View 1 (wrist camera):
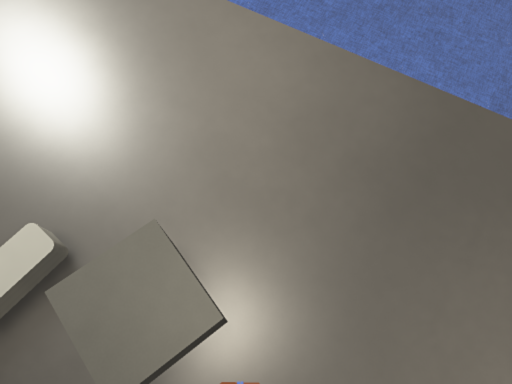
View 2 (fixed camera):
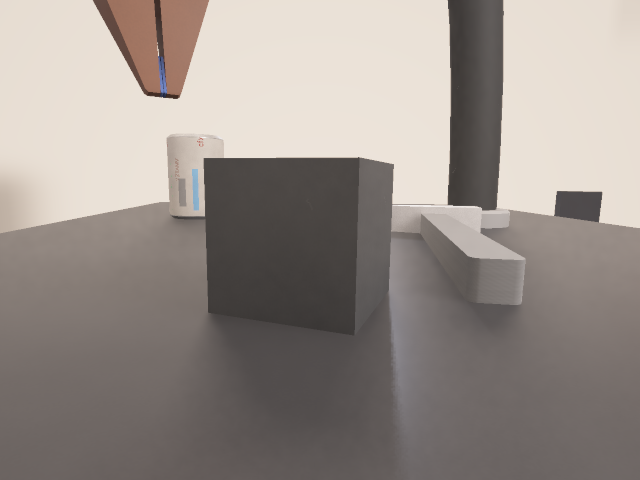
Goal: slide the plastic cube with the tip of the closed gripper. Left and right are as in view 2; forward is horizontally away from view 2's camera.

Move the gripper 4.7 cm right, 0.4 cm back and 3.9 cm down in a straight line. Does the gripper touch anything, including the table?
Yes.
